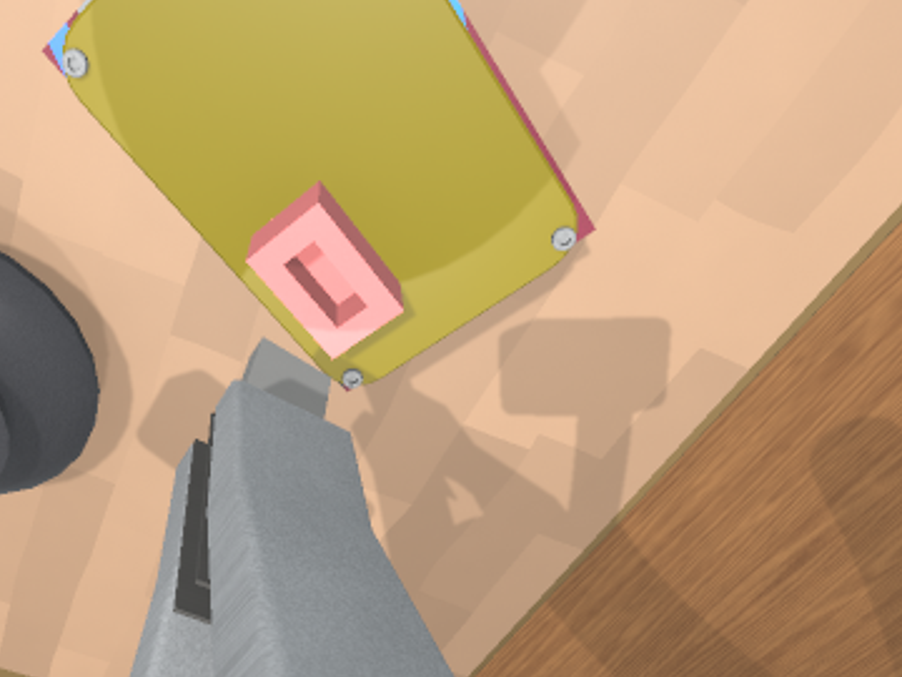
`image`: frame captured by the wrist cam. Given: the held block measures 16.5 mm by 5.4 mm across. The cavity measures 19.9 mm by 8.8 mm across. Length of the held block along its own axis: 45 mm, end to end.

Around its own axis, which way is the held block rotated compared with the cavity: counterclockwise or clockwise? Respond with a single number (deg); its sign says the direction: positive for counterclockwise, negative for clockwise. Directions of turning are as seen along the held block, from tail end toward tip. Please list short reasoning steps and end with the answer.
Across its tip, its midline runs from (256, 346) to (324, 386)
Matched to the cavity, that would run from (265, 337) to (315, 395)
So it's rolled about 20° counterclockwise
=> 20
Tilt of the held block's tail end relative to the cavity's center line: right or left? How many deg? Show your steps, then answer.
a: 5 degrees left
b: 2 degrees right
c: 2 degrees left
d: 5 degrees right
Tip at (290, 366)
10 mm back along its center line: (284, 390)
If it were straight, that would be at (288, 392)
The difference has a component of 3.9 px left
At about 5.1 px/mm, that's 3.9 / 5.1 = 0.8 mm
Its tail end leans asin(0.8 / 10) = 5° that way, so its tip points right
=> a
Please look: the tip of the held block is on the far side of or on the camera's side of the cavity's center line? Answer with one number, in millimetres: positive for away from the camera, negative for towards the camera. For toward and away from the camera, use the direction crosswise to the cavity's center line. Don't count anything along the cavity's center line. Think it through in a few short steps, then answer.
Tip at (290, 366), cavity at (326, 286)
Gap along the axis ≈ 25.0 mm
Pushed straight in, it lands at (296, 312)
Its miss has a component of 28.1 px away from the camera
Scale that way ≈ 4.05 px/mm
Offset = 28.1 / 4.05 = 6.9 mm
=> 6.9
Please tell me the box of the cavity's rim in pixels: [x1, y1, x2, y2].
[282, 240, 367, 328]
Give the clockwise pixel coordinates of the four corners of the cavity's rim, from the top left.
(282, 264), (313, 240), (367, 306), (337, 328)
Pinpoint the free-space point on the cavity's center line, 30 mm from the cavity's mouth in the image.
(323, 350)
